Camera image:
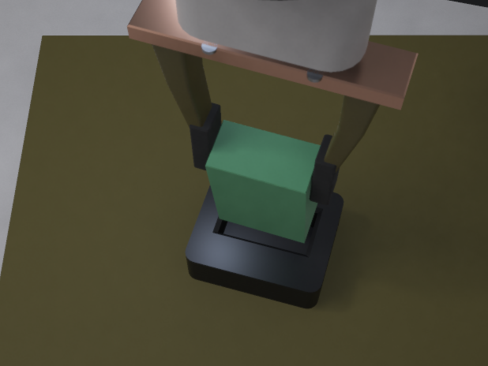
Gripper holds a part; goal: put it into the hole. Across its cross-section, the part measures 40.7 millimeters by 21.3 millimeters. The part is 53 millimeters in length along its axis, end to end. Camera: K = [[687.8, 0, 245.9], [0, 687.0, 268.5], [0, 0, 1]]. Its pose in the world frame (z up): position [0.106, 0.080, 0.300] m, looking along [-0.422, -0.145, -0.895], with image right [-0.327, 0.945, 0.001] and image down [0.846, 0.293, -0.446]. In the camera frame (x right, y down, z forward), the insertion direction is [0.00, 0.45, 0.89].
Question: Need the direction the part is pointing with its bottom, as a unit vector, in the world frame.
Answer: [-0.15, 0.02, -0.99]
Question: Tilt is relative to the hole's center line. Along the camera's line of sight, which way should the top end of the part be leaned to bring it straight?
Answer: Away from the camera
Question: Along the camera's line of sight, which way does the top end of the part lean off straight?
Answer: Toward the camera
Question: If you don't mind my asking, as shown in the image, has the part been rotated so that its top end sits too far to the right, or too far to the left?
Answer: Its top end sits 3° too far to the left.
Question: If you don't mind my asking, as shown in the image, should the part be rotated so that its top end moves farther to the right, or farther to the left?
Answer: Its top end should move 3° farther to the right.
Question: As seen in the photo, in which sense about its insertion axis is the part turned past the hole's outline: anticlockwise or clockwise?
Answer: clockwise
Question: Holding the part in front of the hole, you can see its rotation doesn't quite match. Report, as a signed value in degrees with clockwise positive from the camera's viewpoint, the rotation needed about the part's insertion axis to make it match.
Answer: -3 degrees
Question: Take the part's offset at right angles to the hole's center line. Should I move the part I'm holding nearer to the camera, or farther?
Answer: I should move it farther.
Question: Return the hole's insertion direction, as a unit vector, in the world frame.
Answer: [0.00, 0.00, -1.00]
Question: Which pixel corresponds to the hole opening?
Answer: [268, 220]
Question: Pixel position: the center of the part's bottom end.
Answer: [268, 210]
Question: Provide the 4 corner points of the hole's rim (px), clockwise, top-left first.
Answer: [232, 189], [318, 211], [306, 252], [217, 230]
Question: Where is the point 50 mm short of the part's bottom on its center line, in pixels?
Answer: [264, 159]
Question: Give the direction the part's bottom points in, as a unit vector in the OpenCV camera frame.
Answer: [0.07, 0.32, 0.94]
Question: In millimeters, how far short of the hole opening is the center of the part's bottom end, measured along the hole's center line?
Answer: 11.0 mm
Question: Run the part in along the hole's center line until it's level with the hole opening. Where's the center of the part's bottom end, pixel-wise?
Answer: [268, 222]
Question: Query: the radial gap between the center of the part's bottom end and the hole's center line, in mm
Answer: 1.1 mm
